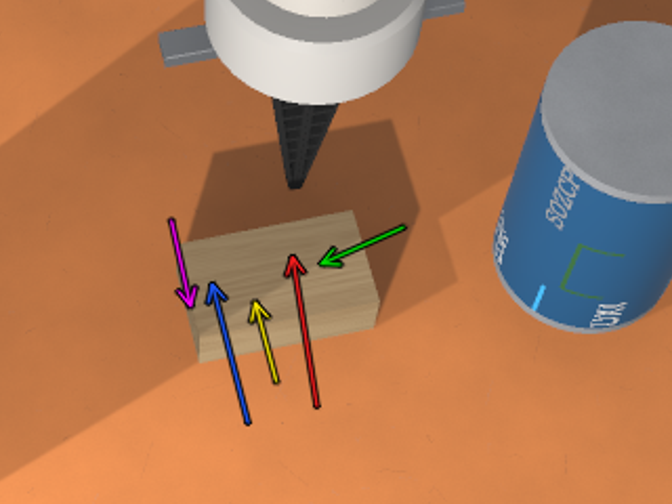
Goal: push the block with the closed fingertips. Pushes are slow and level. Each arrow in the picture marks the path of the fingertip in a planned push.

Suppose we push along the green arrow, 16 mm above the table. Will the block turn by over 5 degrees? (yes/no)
no
